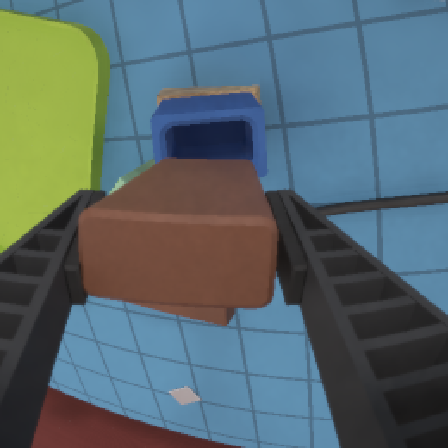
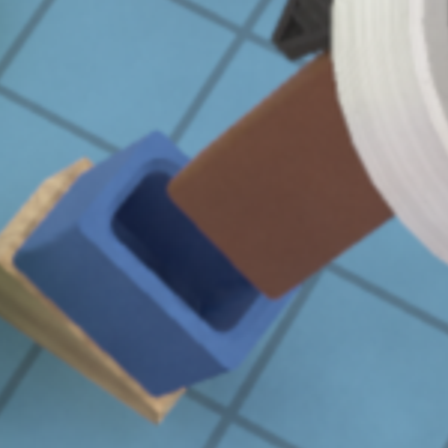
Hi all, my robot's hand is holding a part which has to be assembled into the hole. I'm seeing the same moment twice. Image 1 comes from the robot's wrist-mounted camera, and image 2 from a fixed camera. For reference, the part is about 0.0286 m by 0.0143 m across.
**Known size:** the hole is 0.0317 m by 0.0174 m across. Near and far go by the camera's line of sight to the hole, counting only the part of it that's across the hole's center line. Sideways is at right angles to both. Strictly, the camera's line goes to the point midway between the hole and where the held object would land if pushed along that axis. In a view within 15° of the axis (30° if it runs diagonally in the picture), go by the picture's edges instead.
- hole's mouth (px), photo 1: (209, 147)
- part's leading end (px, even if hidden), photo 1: (206, 181)
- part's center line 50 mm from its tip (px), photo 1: (188, 226)
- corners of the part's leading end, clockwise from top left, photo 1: (163, 160), (251, 162), (249, 202), (162, 199)
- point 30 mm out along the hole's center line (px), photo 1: (211, 175)
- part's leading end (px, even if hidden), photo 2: (237, 226)
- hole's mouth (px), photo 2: (193, 249)
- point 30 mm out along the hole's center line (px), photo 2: (260, 217)
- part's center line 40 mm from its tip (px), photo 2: (349, 140)
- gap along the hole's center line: 26.8 mm
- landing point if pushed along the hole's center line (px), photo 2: (178, 254)
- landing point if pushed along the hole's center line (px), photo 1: (206, 155)
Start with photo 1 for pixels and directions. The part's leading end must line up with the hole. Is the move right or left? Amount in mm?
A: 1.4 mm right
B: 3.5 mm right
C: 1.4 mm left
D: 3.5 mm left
A
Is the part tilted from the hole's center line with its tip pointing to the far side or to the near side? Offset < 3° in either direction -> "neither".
far side
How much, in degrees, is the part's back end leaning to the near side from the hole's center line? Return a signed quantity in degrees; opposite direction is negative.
11
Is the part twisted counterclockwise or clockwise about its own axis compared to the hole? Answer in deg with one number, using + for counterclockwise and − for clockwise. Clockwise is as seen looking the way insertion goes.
-6
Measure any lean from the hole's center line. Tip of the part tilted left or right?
Right
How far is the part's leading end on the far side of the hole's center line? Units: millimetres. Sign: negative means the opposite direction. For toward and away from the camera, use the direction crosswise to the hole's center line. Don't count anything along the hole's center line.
3.1
